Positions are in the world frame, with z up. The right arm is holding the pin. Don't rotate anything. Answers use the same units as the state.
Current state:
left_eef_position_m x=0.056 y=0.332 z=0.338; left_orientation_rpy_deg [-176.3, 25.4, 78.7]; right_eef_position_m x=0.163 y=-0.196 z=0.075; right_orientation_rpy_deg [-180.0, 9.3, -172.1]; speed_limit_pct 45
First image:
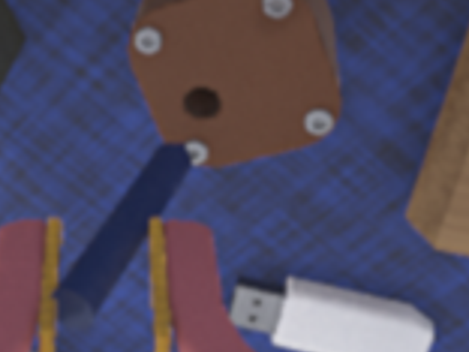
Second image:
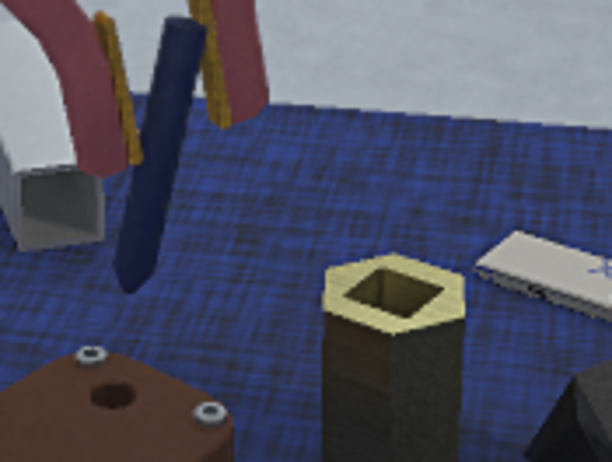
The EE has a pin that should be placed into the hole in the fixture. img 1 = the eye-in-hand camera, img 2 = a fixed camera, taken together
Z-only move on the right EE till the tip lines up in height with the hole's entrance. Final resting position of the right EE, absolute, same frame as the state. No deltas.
x=0.163 y=-0.196 z=0.055
